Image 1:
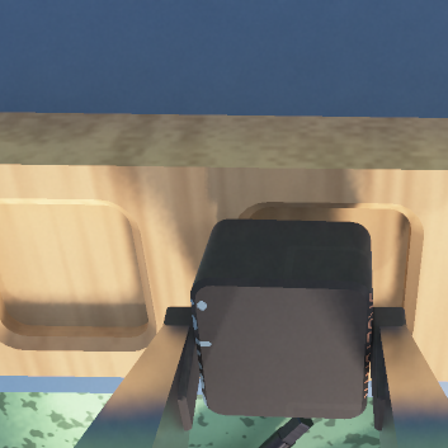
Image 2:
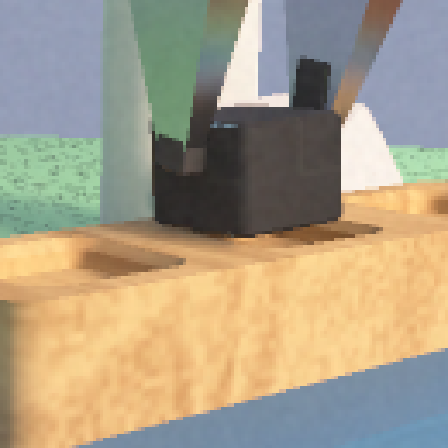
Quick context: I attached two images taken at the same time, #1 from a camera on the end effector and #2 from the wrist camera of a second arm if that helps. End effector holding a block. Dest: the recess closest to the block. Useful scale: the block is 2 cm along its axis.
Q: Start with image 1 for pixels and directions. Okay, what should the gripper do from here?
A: Move the block 6 mm right. Then push it straight in.
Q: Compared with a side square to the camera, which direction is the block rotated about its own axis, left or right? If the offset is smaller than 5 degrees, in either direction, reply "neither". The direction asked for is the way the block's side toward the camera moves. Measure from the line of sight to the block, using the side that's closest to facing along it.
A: Left
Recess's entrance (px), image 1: (328, 284)
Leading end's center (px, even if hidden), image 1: (292, 286)
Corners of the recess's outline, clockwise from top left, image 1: (243, 212), (414, 214), (401, 347), (253, 345)
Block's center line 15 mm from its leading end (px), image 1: (285, 336)
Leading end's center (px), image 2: (247, 221)
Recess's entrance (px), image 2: (274, 227)
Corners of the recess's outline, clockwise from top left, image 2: (167, 224), (276, 209), (381, 229), (272, 247)
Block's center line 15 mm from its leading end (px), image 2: (246, 141)
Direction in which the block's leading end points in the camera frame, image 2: [0.02, 1.00, 0.09]
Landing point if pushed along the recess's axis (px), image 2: (247, 230)
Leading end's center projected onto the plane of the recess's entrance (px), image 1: (292, 281)
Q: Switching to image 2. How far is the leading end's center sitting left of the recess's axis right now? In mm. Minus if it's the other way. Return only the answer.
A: 5
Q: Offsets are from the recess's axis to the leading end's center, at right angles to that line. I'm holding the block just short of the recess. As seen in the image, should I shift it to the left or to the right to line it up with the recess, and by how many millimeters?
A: To the right, 5 mm
